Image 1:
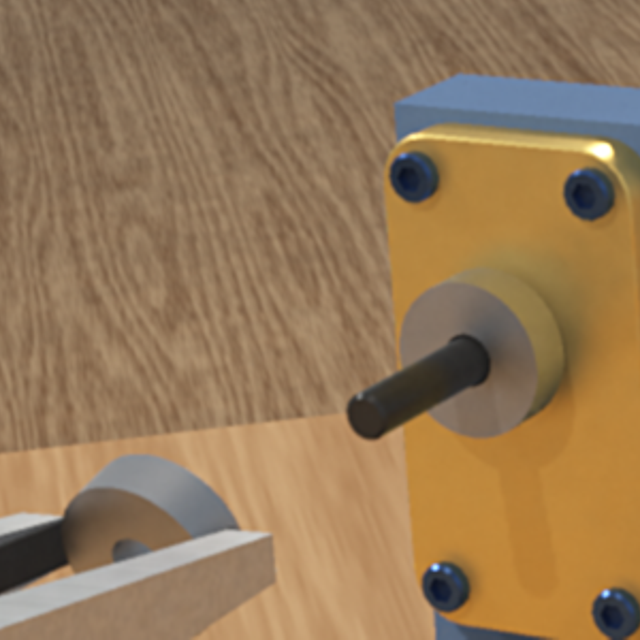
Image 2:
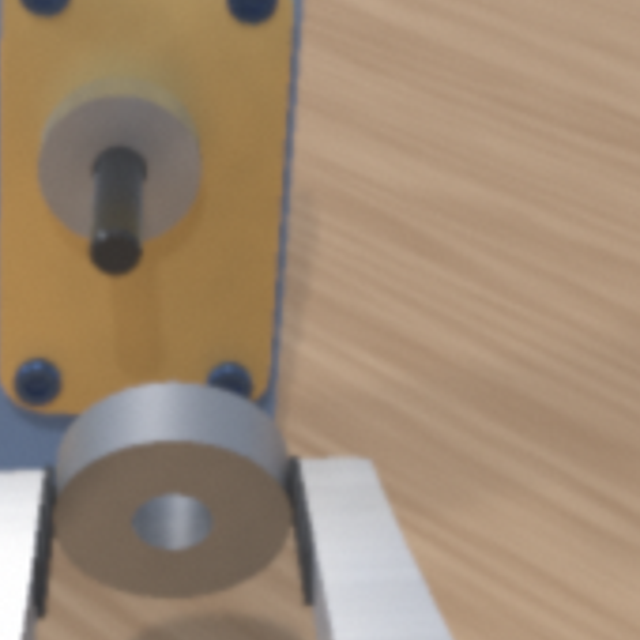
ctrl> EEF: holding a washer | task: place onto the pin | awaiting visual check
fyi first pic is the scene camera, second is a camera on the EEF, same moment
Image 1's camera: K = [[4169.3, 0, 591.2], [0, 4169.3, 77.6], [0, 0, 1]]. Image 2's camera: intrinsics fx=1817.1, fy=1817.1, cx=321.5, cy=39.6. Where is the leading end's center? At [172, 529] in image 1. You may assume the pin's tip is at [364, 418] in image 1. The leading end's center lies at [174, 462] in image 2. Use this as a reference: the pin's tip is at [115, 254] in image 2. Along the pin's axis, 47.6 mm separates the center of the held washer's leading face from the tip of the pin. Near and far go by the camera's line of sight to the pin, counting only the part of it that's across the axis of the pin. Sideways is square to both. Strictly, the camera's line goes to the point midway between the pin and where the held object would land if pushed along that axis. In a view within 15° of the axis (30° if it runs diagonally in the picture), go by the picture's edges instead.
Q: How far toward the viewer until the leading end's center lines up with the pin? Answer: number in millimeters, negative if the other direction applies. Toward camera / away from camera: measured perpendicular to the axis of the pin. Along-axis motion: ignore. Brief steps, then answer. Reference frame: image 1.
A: Image 1: leading end at [172, 529], pin at [364, 418]
Image 2: leading end at [174, 462], pin at [115, 254]
Let g be the gap along the axis, d the offset away from image 1's camera, and s the offset downward in image 1
s ≈ 0.4 mm
In image 1 it looks 24.6 mm out along the axis: 0.63 g + 0.78 d = 24.6
In image 2 it looks 6.1 mm across the axis (right is positive): -0.86 d + 0.52 s = 6.1
Solving: g = 47.5 mm, d = -6.9 mm
Answer: -6.9

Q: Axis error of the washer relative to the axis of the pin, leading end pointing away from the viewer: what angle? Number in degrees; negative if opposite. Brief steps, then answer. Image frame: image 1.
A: Leading end at [172, 529]
10 mm back along its center line: [122, 581]
If it were straight, that would be at [118, 559]
The difference has a component of 10.0 px away from the viewer
At about 6.78 px/mm, that's 10.0 / 6.78 = 1.5 mm
Its back end leans asin(1.5 / 10) = 9° that way, so its leading end points toward the viewer
Answer: -9
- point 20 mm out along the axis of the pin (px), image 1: [270, 470]
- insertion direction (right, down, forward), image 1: [0.51, -0.24, 0.83]
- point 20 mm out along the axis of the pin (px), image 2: [111, 340]
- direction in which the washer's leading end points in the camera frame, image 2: [-0.05, -0.58, 0.82]
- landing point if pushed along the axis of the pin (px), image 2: [170, 231]
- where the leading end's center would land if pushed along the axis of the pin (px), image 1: [404, 399]

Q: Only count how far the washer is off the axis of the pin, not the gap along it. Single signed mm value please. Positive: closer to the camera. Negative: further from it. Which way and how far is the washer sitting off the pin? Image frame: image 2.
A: 3.0

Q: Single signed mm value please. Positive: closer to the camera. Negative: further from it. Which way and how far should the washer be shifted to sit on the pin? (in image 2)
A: -3.0

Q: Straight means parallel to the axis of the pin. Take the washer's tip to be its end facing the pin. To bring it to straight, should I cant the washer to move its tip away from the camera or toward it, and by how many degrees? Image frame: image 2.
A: Tip away from the camera, 16°

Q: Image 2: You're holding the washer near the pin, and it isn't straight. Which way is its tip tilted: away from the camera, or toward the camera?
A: toward
